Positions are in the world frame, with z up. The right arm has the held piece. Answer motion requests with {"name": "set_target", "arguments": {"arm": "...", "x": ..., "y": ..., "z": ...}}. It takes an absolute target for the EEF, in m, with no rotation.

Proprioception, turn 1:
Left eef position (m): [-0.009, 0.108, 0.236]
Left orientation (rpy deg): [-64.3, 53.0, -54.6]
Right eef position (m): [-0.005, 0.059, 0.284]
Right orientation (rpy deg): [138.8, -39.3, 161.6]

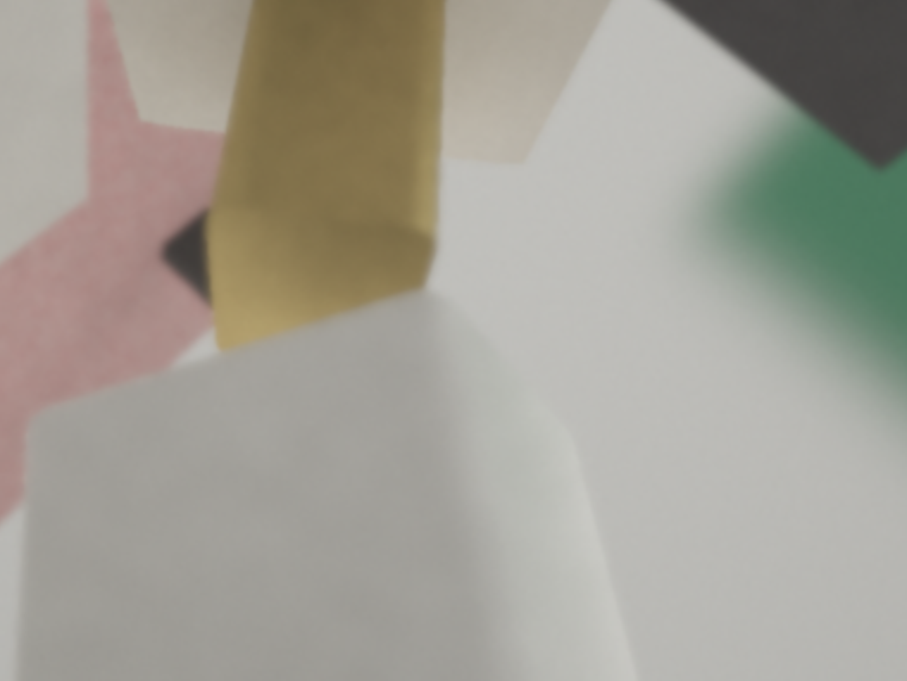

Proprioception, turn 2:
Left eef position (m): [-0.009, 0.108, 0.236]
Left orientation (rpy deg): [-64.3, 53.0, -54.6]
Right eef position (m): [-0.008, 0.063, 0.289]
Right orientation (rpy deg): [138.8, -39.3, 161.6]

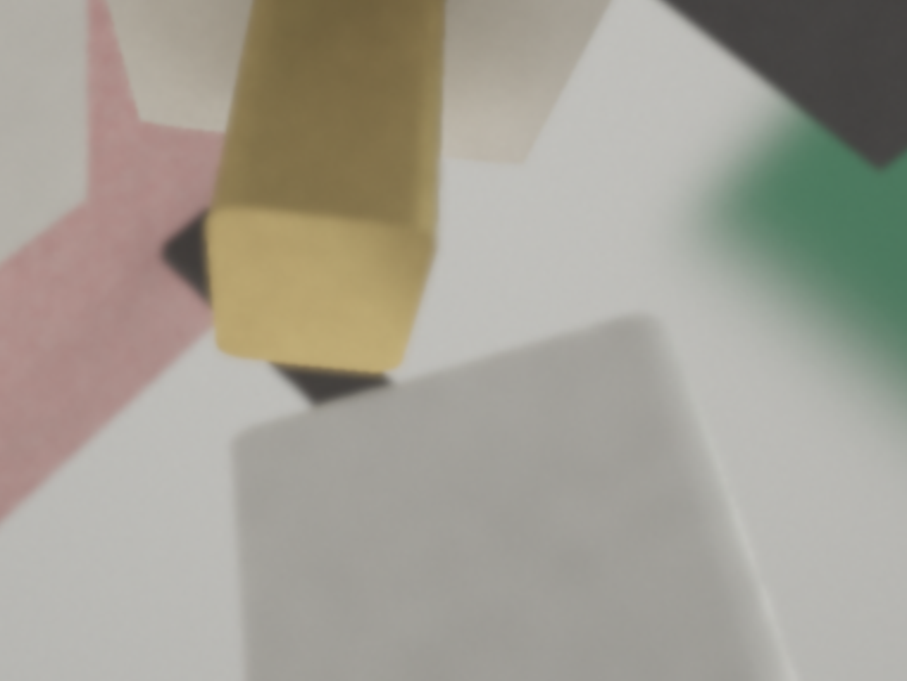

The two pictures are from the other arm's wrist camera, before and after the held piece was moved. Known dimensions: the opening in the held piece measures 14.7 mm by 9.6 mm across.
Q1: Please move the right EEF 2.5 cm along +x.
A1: {"name": "set_target", "arguments": {"arm": "right", "x": 0.017, "y": 0.063, "z": 0.289}}
